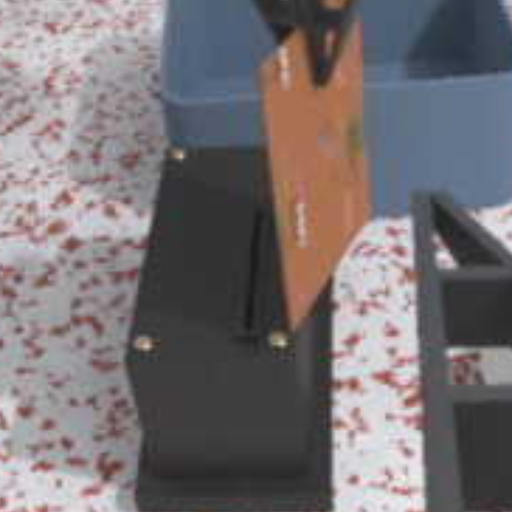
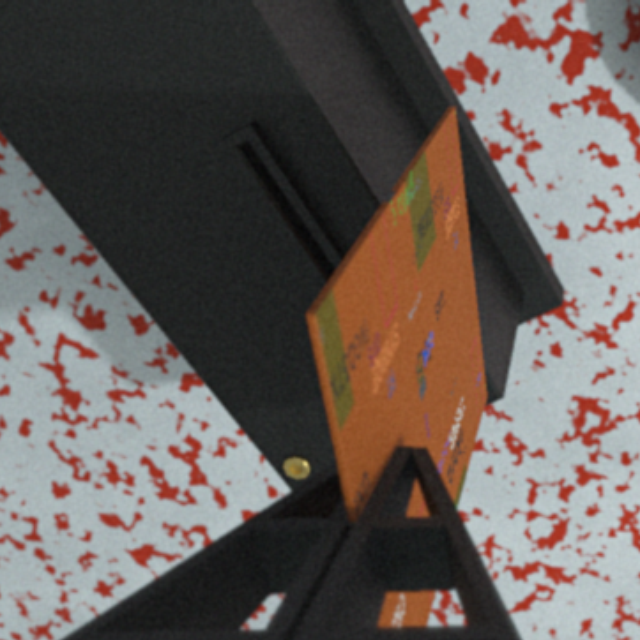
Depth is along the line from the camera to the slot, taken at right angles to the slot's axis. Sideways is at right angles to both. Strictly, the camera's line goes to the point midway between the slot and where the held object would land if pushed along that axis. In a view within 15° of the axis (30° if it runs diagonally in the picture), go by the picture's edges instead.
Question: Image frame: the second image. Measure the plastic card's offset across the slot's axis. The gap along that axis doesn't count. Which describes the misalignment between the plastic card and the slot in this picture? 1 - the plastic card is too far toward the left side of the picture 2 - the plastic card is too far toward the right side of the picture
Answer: 2
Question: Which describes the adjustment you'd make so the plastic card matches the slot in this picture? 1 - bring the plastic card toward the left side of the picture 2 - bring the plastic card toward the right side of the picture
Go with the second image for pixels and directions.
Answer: 1
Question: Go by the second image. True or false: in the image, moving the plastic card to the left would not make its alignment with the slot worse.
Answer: True
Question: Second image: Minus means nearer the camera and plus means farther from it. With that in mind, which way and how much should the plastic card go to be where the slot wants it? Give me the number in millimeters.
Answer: +17 mm
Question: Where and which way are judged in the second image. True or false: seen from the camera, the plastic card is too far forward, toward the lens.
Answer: True
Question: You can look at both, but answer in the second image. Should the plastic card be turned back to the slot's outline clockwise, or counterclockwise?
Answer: counterclockwise
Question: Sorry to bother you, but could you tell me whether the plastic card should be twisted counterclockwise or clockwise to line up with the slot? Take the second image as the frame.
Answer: Counterclockwise
